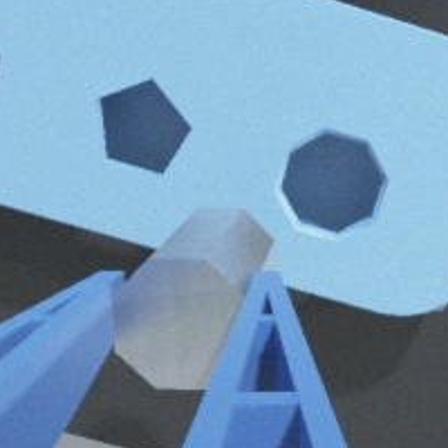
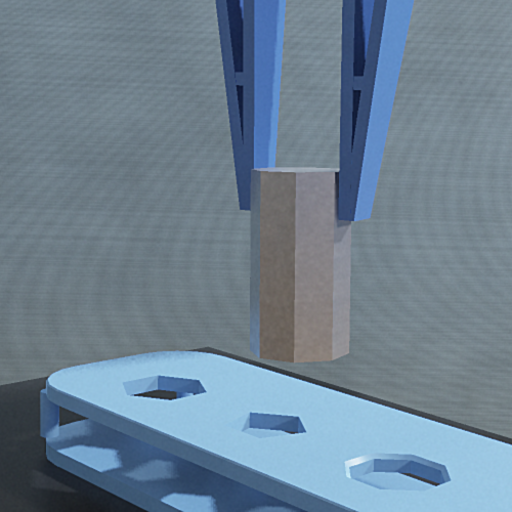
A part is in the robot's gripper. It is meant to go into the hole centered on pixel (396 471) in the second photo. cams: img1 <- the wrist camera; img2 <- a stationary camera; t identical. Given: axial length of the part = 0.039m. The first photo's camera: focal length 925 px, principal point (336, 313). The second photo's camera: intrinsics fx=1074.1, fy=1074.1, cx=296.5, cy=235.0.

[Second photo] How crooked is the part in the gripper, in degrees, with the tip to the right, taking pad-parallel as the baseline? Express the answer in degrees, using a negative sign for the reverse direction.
2

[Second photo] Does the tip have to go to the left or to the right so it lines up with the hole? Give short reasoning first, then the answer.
Tip at (299, 351), hole at (396, 471)
Gap along the axis ≈ 25.2 mm
Pushed straight in, it lands at (294, 465)
Its miss has a component of 102.5 px to the left
Scale that way ≈ 4.65 px/mm
Offset = 102.5 / 4.65 = 22.0 mm
=> Right

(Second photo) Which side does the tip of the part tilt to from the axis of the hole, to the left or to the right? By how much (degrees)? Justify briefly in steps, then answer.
Tip at (299, 351)
30 mm back along its center line: (300, 210)
If it were straight, that would be at (304, 211)
The difference has a component of 4.4 px to the left
At about 4.77 px/mm, that's 4.4 / 4.77 = 0.9 mm
Its rear end leans asin(0.9 / 30) = 2° that way, so its tip points to the right
=> Right, 2 degrees

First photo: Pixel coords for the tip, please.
(222, 260)

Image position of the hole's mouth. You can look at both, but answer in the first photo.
(331, 186)

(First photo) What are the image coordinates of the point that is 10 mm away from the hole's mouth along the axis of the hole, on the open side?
(331, 194)

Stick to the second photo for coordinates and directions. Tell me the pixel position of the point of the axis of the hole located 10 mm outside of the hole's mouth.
(399, 426)

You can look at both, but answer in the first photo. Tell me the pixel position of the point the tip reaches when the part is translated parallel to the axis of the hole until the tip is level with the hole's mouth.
(236, 230)
